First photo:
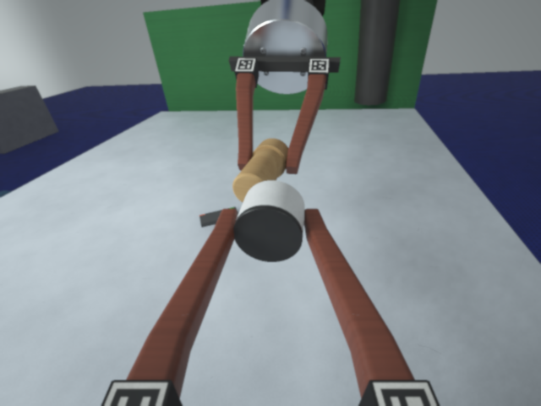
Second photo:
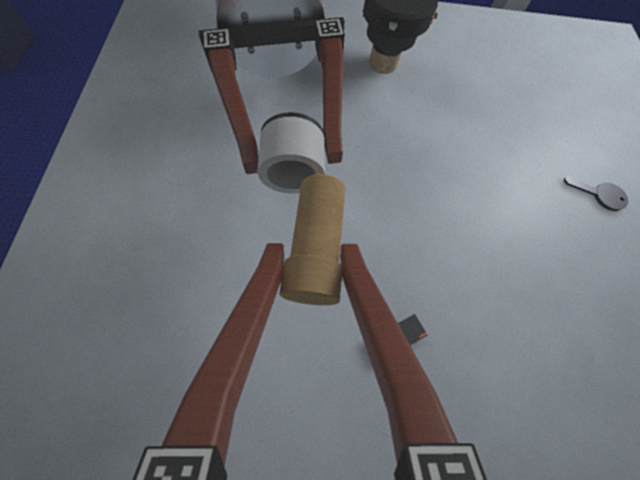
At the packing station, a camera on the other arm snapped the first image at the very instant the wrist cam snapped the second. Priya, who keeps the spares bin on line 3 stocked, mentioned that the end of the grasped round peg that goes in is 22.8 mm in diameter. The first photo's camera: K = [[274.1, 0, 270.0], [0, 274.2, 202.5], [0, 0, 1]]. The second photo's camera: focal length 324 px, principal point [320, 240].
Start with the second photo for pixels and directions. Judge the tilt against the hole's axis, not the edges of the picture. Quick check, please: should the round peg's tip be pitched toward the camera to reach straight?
No

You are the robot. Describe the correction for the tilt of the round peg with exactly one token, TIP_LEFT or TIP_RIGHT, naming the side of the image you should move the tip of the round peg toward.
TIP_LEFT

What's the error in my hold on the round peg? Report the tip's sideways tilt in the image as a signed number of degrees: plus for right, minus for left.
7°

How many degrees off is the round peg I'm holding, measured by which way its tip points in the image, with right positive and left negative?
7°

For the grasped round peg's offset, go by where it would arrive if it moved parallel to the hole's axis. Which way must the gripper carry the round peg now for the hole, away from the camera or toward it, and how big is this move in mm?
Away from the camera, 4.4 mm.

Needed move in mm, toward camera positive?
-4.4 mm

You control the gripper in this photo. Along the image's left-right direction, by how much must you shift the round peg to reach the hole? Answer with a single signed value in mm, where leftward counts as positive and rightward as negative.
+16.7 mm

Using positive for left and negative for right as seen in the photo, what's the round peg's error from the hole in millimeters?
-16.7 mm
